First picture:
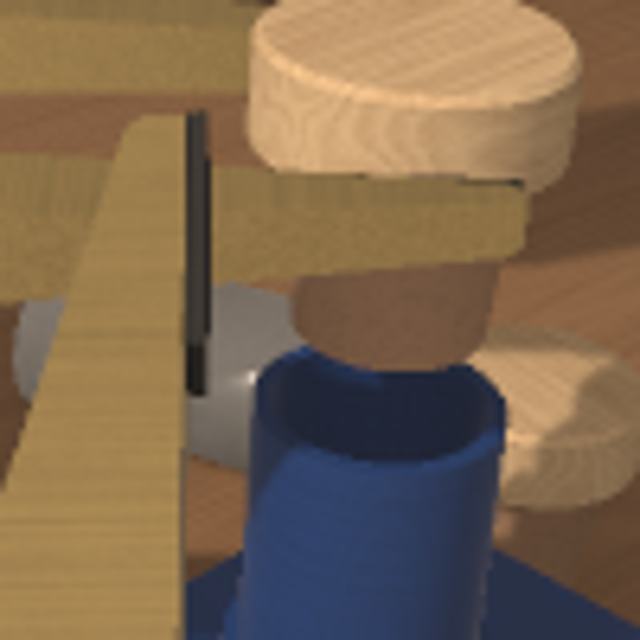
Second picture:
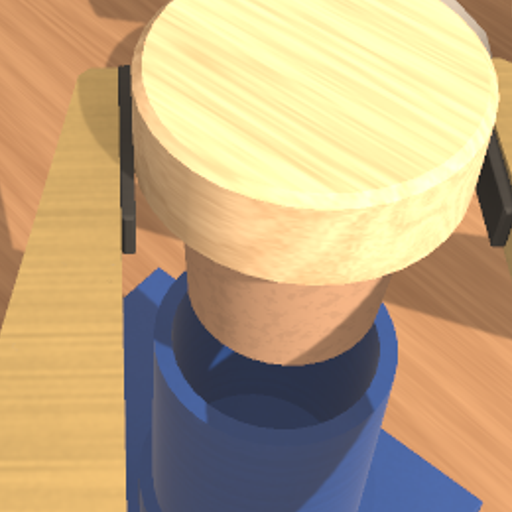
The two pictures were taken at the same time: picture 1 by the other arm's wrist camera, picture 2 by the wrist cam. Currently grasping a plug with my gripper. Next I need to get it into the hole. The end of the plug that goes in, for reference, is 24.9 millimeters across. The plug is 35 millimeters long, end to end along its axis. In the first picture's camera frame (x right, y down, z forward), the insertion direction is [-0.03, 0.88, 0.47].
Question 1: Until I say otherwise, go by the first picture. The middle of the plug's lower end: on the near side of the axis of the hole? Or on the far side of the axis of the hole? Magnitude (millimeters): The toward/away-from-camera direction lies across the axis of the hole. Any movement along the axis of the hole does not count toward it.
0.1 mm to the near side
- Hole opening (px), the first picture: [379, 402]
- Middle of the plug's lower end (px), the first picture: [388, 321]
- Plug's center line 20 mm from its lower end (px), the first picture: [404, 162]
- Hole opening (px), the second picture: [274, 337]
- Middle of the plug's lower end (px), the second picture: [283, 284]
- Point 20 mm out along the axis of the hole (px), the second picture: [288, 236]
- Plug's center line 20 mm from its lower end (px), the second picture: [298, 169]
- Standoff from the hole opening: 11.0 mm
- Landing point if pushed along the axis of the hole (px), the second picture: [275, 337]
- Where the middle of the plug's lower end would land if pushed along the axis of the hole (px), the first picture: [380, 402]
